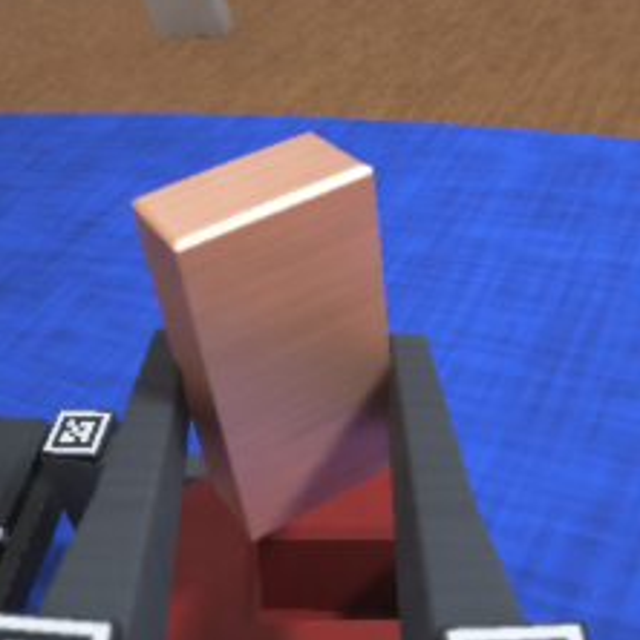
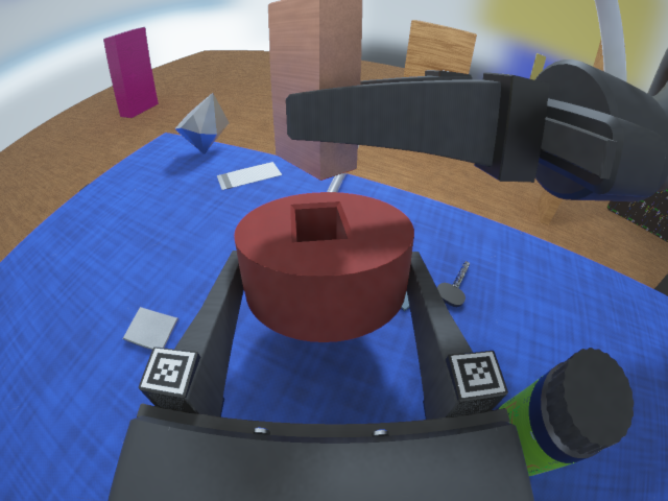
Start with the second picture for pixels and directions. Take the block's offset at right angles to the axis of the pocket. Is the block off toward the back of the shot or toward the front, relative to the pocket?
Toward the front
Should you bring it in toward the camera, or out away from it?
Out away from it
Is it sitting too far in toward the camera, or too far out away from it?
Too far in toward the camera
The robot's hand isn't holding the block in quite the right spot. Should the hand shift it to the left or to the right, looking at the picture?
It should shift it to the right.
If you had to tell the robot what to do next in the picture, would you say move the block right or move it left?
I'd say move it right.
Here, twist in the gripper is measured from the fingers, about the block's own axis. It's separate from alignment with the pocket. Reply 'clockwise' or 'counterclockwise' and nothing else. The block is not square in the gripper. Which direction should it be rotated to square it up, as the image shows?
clockwise
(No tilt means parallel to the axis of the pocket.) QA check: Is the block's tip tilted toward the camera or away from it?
The tip is tilted 8° away from the camera.
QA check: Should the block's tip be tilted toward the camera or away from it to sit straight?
The tip should be tilted 8° toward the camera.
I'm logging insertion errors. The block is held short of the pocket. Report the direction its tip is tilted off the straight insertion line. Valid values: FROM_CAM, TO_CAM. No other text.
FROM_CAM
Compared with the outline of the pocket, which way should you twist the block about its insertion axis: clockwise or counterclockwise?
Twist it clockwise.
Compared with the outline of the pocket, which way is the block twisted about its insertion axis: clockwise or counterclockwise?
It's twisted counterclockwise.
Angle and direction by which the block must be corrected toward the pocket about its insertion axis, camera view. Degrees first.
31° clockwise
